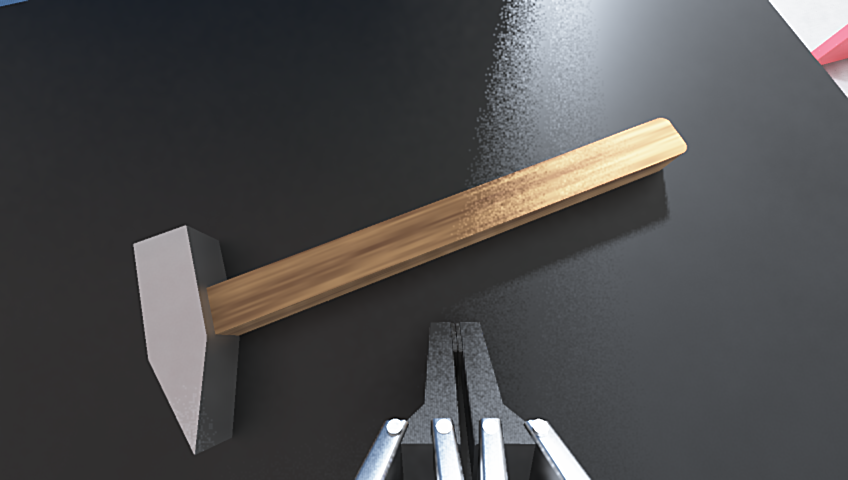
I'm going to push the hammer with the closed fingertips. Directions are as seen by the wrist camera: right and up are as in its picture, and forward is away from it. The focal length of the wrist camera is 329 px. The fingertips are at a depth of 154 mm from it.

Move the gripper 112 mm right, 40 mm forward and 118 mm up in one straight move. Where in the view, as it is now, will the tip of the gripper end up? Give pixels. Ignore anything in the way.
(638, 118)

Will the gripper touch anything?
Yes.

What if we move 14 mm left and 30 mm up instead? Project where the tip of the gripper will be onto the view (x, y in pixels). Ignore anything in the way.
(424, 274)
